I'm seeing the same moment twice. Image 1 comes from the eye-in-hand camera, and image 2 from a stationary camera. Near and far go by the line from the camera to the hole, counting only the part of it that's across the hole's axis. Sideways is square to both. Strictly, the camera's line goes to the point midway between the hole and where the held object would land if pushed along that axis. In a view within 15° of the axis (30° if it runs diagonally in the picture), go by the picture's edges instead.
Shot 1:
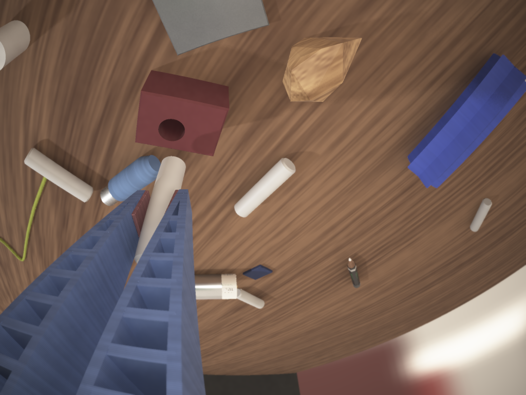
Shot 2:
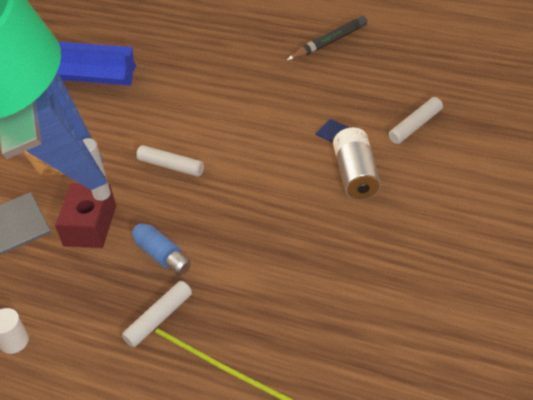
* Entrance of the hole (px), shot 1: [171, 130]
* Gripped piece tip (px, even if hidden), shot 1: [174, 163]
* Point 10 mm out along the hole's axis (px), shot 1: [168, 143]
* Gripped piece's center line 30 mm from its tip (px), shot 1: [160, 214]
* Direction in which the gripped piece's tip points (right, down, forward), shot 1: [-0.01, -0.77, 0.64]
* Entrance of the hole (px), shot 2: [85, 206]
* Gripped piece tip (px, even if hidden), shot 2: [101, 194]
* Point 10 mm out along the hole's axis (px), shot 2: [82, 197]
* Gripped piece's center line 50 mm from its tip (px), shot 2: [88, 147]
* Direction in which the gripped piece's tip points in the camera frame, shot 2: [0.02, 0.61, 0.80]
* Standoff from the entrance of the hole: 9 mm
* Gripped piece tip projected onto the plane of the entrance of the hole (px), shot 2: [104, 203]
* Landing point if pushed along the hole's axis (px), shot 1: [175, 152]
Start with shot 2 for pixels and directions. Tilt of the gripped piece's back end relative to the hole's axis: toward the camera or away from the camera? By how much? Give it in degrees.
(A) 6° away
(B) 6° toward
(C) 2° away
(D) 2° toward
B
